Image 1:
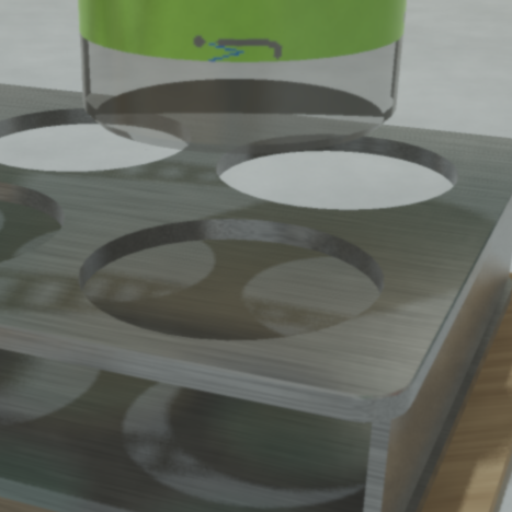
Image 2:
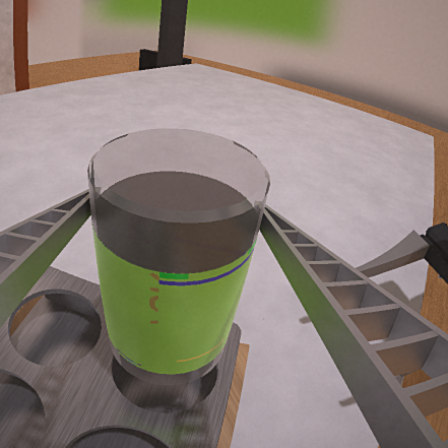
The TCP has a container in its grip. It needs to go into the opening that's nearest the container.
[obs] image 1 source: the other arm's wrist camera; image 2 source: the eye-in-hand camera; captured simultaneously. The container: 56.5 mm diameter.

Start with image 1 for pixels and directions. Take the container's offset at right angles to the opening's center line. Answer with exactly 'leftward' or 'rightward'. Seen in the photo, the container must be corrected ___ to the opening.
leftward

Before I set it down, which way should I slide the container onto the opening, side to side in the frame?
Left

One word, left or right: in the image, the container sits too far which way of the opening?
right
